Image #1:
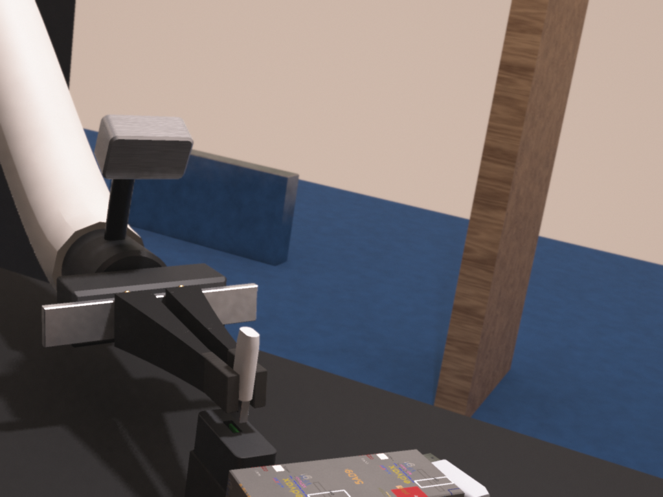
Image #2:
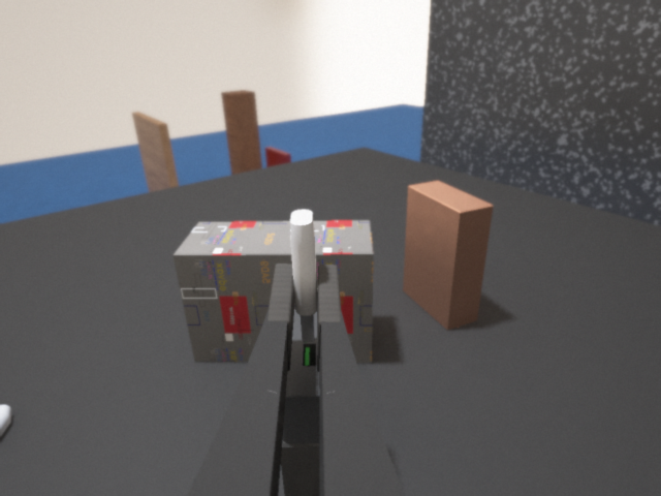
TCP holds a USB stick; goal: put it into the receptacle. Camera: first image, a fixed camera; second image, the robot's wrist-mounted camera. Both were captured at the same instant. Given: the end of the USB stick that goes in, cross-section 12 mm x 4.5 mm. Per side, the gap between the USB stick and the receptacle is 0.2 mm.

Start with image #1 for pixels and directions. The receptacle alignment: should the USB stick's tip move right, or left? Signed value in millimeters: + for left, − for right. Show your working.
Lower end at (238, 417), receptacle at (232, 426)
Gap along the axis ≈ 6.9 mm
Pushed straight in, it lands at (236, 430)
Its miss has a component of 3.9 px right
Scale that way ≈ 2.0 px/mm
Offset = 3.9 / 2.0 = 2.0 mm
Final answer: 2.0

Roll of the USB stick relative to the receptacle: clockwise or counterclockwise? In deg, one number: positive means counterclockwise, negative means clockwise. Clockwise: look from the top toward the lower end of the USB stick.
0

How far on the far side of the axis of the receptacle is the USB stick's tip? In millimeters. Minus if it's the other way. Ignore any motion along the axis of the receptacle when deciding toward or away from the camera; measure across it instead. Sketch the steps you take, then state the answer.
Image #1: lower end at (238, 417), receptacle at (232, 426)
Image #2: lower end at (308, 332), receptacle at (309, 354)
Let g be the gap along the axis, d the offset away from image #1's camera, and s the offset to the right in image #1
s ≈ 2.0 mm
In image #1 it looks 4.7 mm out along the axis: 0.9 g + 0.44 d = 4.7
In image #2 it looks 7.9 mm out along the axis: 0.77 g - 0.54 d + 0.33 s = 7.9
Solving: g = 6.9 mm, d = -3.5 mm
Final answer: -3.5
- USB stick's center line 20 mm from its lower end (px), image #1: (243, 380)
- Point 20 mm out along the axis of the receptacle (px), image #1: (237, 390)
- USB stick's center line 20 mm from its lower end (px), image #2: (305, 285)
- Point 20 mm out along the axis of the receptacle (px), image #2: (306, 308)
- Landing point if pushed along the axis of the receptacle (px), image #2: (309, 347)
